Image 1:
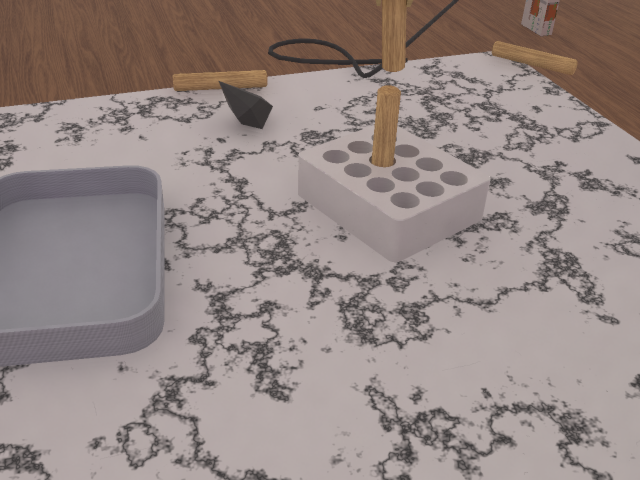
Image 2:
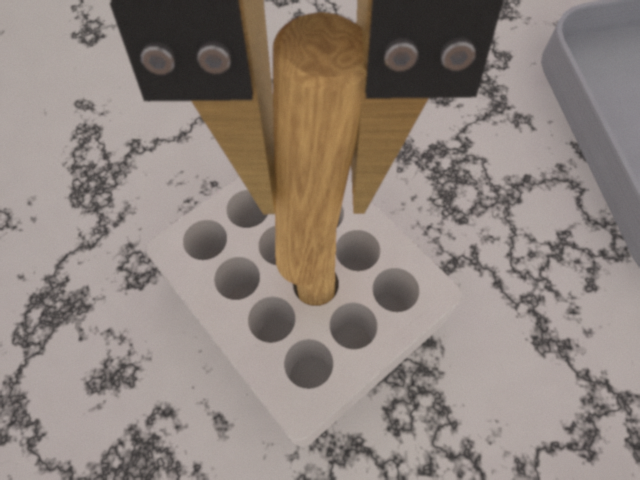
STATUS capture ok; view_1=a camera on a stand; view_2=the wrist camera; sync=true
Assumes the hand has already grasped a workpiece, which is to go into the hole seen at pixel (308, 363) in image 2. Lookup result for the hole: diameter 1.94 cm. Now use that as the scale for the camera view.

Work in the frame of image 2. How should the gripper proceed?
Tilt the workpiece's top 5 degrees left, pivoting on its bottom. Move the workpiece 0.017 m down in the image. Then guide it straight in.
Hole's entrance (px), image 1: [384, 138]
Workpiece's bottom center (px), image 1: [393, 68]
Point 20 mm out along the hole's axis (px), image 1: [386, 114]
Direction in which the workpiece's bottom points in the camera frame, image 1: [0.05, 0.81, 0.59]
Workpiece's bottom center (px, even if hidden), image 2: [302, 262]
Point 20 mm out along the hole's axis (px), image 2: [306, 351]
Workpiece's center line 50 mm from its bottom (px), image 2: [311, 173]
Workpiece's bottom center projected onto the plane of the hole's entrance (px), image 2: [308, 321]
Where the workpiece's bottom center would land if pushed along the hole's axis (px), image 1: [385, 149]
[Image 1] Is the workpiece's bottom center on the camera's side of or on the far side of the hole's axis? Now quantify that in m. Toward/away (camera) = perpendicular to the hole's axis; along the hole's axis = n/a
Camera's side, 0.017 m
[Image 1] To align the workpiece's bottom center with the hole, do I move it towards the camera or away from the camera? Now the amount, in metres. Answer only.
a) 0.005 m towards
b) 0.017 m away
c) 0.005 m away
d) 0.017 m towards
b
